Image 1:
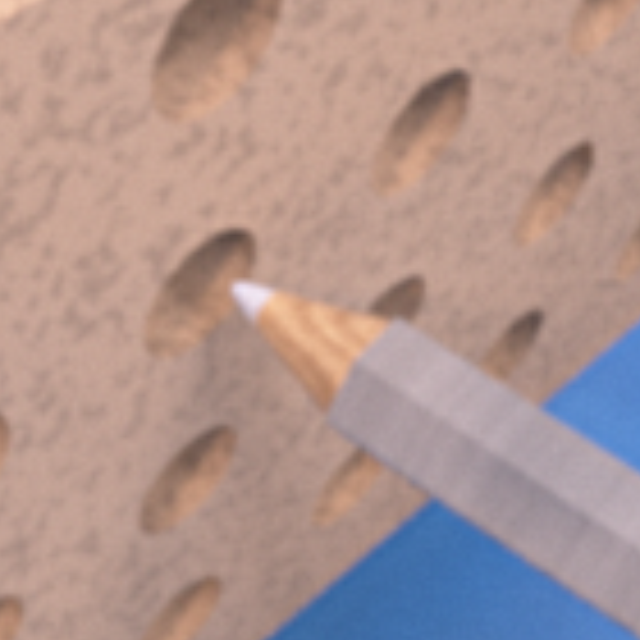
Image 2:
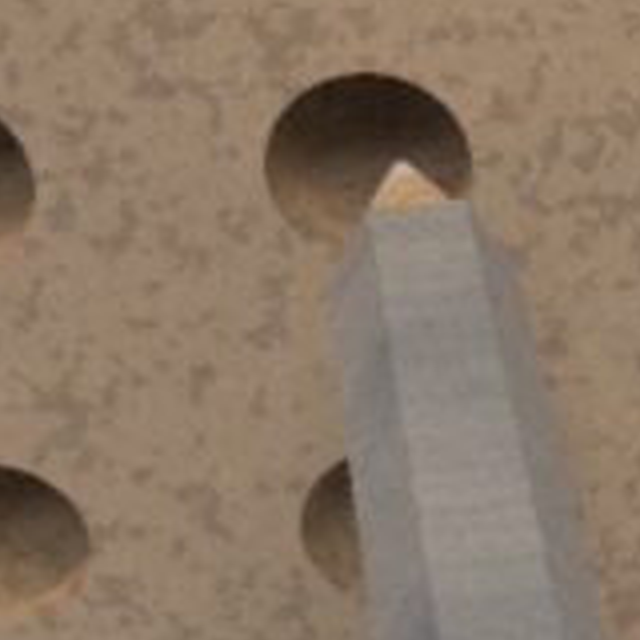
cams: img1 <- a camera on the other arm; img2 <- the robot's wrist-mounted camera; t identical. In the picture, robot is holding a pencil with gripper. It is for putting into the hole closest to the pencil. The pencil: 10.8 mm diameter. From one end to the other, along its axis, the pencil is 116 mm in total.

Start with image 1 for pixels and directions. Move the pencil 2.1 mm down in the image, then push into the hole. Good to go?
Not yet. Swing the pencil's rear end 4° down in the image and 3° toward the camera, pivoting on its leading end. Then make that move, and guide it straight in.

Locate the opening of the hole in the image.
(200, 294)

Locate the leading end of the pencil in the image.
(235, 288)

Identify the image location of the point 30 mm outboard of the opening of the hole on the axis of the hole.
(491, 528)

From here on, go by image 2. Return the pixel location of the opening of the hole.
(368, 168)

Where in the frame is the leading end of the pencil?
(401, 170)

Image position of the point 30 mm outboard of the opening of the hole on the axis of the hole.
(359, 435)

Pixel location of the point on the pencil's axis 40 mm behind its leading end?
(472, 547)

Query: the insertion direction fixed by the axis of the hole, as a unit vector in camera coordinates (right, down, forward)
[-0.07, -0.60, 0.79]

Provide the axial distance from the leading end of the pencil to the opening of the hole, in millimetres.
1.8 mm

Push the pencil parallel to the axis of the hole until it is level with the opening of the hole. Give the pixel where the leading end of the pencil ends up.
(401, 156)

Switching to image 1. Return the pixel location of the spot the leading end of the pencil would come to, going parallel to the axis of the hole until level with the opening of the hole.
(219, 275)

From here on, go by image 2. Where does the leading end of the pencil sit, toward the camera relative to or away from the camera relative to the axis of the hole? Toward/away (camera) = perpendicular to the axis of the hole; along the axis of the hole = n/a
Toward
